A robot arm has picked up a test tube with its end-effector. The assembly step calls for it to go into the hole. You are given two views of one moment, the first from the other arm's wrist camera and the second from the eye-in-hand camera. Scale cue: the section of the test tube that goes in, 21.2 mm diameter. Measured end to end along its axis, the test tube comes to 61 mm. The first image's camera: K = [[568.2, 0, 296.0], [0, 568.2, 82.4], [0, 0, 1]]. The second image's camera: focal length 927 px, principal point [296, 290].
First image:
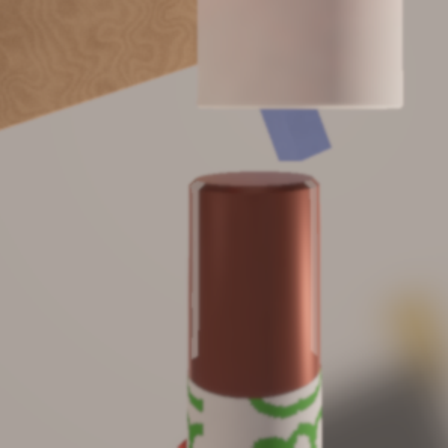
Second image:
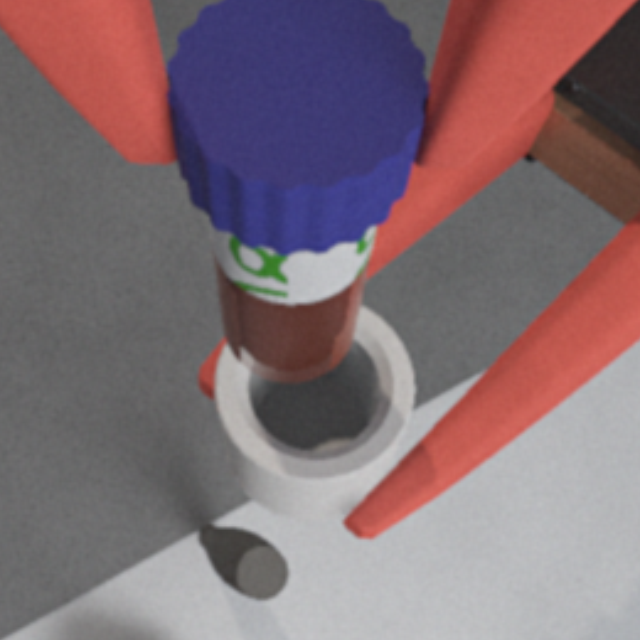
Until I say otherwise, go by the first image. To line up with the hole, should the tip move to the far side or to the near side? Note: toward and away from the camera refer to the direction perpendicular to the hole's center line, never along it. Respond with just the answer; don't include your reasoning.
far side
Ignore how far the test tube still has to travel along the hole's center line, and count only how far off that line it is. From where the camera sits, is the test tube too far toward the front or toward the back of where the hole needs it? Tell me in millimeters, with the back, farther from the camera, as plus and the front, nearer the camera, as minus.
-1.1 mm
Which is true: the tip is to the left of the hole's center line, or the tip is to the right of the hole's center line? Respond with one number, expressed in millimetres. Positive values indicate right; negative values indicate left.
-7.4
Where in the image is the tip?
[254, 177]
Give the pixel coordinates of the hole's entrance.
[299, 107]
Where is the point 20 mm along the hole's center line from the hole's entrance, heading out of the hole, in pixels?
[299, 229]
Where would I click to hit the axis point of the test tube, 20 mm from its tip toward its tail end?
[254, 302]
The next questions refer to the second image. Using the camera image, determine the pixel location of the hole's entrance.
[314, 382]
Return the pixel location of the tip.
[289, 322]
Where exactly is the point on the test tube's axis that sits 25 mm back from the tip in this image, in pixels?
[292, 247]
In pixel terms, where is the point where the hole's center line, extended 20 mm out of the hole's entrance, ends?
[319, 335]
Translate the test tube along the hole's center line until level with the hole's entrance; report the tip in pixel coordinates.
[288, 349]
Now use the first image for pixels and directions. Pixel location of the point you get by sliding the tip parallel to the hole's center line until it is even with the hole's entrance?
[255, 107]
